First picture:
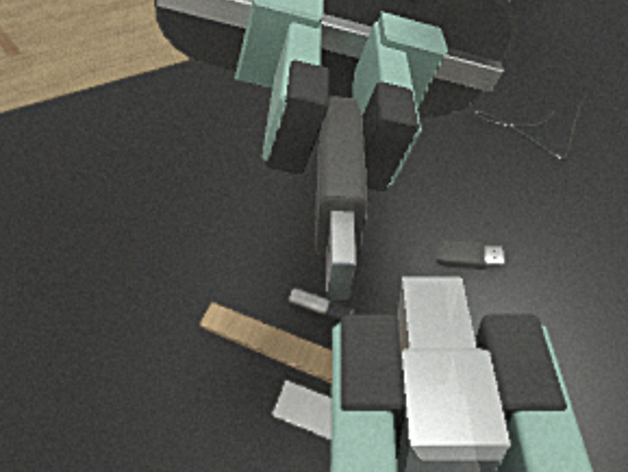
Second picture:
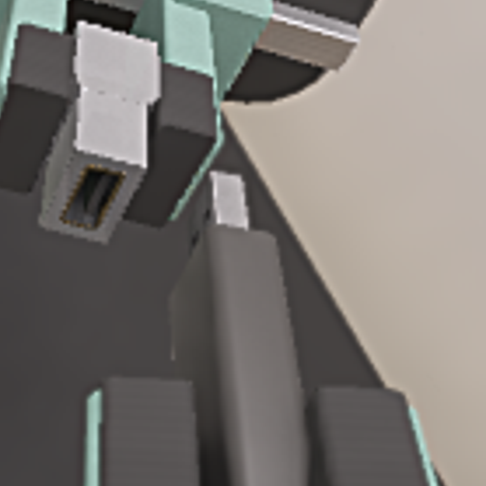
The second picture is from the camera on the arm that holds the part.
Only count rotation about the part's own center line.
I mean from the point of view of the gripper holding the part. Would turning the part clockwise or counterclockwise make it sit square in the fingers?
counterclockwise
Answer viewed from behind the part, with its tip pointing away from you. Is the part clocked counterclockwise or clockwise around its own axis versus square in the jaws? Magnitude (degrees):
clockwise, 13°
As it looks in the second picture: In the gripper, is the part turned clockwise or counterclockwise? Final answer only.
clockwise
